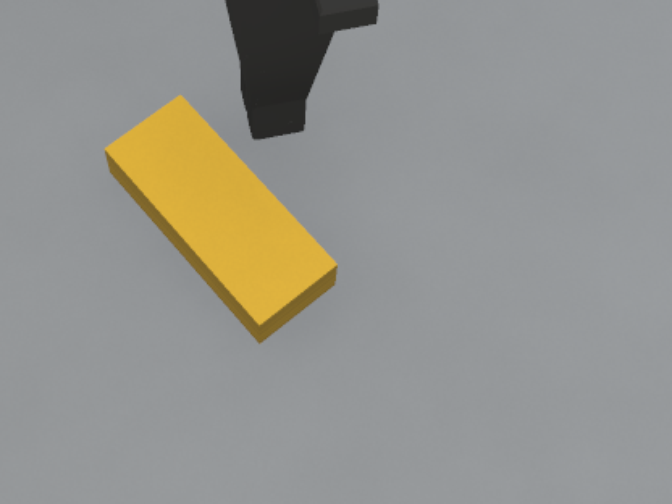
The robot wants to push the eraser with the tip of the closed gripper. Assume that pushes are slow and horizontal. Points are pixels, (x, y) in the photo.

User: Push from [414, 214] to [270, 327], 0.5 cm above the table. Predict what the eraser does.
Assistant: It slides, and turns clockwise by about 35° (seen from above).
